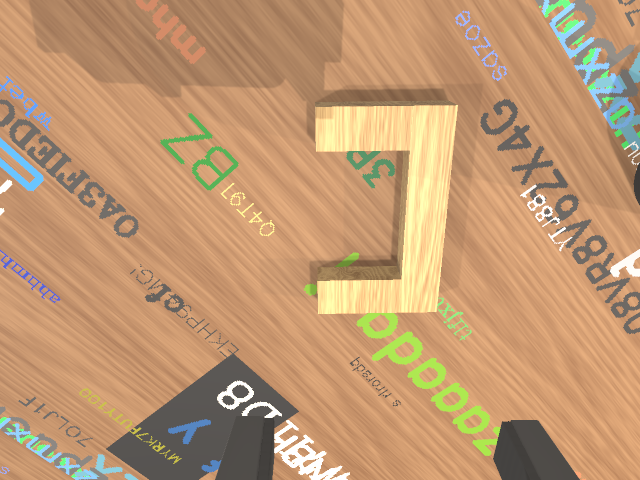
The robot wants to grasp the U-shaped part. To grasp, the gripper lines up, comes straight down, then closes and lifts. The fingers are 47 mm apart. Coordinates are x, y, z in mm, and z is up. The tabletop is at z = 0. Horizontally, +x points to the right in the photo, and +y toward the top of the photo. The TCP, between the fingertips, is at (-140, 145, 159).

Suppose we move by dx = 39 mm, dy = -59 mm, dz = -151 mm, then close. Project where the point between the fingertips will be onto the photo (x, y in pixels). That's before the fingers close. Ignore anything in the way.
(411, 303)

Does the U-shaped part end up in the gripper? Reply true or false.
false

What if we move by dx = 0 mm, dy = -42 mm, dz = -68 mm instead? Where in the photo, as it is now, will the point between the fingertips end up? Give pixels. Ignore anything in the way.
(354, 382)

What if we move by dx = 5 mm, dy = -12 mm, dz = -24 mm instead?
(389, 402)
